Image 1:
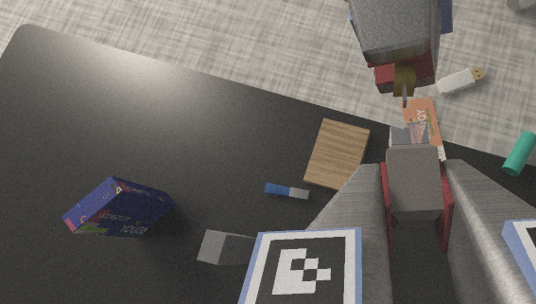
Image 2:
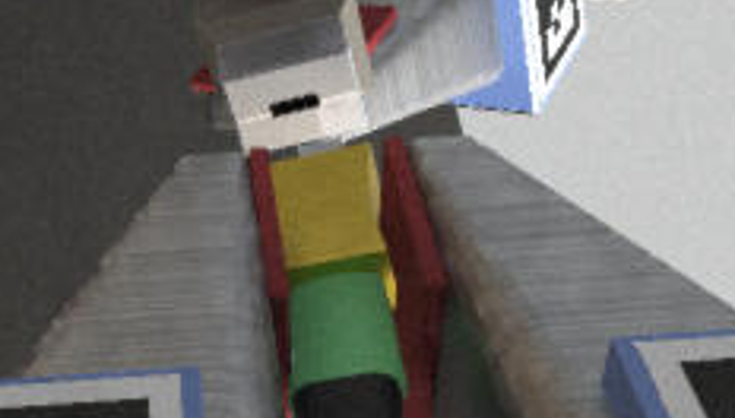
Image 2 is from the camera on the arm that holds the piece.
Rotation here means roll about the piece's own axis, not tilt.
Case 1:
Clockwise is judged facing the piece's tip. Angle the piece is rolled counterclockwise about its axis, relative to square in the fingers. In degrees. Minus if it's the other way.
-12

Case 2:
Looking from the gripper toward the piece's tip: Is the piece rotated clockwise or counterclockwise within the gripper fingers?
Counterclockwise

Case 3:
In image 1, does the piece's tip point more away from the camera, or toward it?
Toward
